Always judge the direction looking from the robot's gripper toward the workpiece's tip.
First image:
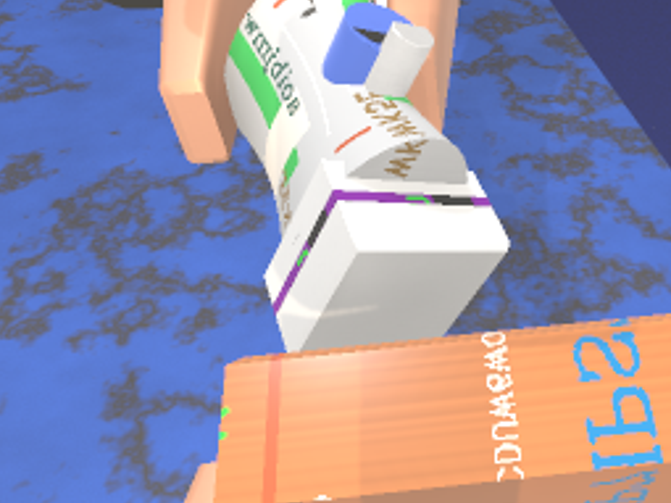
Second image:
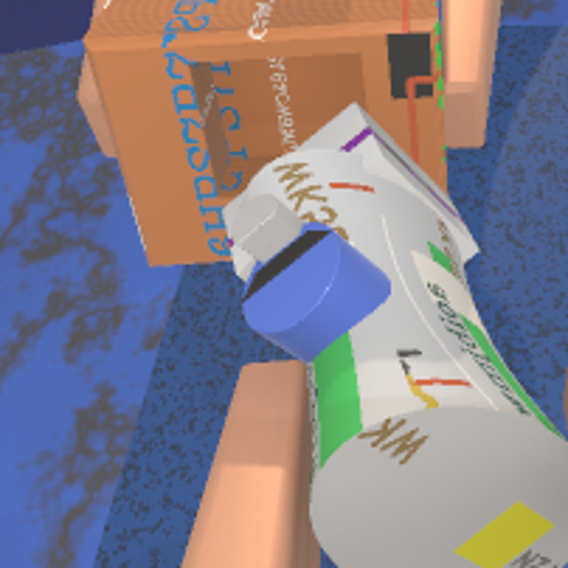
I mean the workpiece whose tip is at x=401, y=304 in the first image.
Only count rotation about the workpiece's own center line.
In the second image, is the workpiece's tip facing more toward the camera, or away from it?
Away
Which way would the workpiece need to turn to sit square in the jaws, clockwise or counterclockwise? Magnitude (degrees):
Clockwise, 31.9°
